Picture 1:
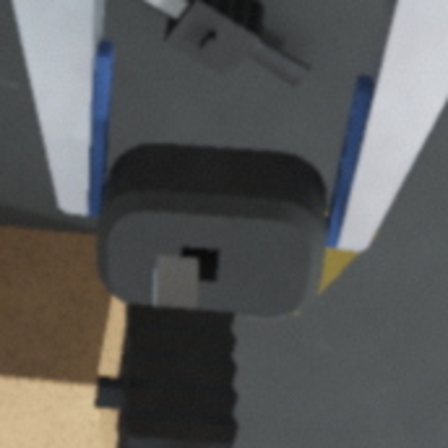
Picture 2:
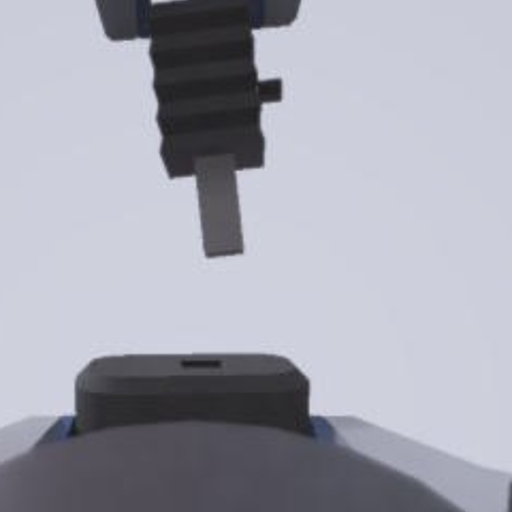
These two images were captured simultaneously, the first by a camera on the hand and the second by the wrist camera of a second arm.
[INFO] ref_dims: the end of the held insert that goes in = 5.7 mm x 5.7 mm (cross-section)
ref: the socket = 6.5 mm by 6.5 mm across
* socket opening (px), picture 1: (198, 264)
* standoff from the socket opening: 18.2 mm
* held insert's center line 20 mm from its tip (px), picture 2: (209, 113)
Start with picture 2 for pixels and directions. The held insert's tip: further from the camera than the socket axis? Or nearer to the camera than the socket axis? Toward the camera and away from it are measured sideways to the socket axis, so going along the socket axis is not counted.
nearer
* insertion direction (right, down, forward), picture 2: [0.00, 0.97, 0.24]
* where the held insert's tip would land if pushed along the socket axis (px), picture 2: (223, 379)
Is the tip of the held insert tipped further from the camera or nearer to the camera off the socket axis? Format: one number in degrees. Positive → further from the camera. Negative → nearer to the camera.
-13
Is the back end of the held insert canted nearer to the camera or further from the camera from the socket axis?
further
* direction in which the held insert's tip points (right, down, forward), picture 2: [0.11, 0.99, 0.02]
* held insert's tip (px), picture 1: (175, 269)
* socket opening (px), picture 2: (202, 364)
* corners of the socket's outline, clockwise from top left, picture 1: (178, 246), (219, 249), (217, 282), (177, 279)
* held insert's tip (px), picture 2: (224, 253)
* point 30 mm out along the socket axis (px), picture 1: (180, 390)
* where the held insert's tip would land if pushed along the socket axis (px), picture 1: (186, 196)
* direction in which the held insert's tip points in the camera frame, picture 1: [0.01, -0.87, 0.50]
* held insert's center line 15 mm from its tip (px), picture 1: (174, 354)
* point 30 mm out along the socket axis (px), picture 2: (202, 169)
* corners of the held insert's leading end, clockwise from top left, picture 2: (203, 253), (244, 248), (244, 254), (205, 259)
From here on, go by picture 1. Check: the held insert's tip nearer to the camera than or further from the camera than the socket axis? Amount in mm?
12.3 mm nearer
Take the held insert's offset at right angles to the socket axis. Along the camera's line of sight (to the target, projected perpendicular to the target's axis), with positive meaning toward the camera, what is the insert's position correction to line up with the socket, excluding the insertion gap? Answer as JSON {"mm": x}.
{"mm": -12.3}
